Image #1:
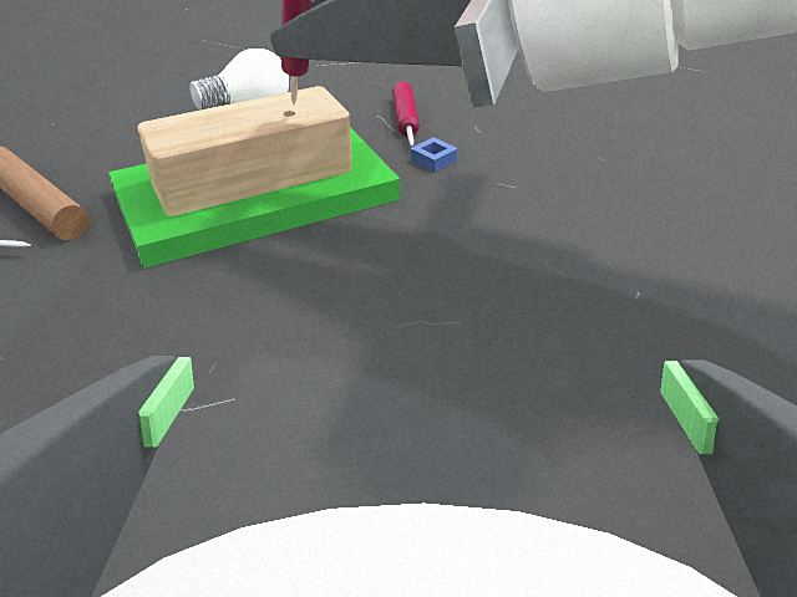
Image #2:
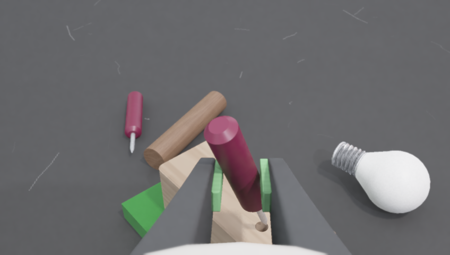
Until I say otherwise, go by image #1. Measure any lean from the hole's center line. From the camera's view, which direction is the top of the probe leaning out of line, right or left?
Right

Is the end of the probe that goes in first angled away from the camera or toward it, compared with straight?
away

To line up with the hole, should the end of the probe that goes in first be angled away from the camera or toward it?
toward

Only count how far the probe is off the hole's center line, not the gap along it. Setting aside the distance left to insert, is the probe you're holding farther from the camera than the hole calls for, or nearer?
Farther

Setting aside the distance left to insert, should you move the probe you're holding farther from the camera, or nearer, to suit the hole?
Nearer

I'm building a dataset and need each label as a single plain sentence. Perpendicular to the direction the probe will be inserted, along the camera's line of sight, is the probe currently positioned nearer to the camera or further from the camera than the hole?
It is positioned further from the camera.

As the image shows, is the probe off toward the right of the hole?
Yes

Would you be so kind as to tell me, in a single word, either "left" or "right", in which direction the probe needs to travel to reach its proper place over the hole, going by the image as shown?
left

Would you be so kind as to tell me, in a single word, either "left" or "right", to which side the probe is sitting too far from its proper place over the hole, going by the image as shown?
right
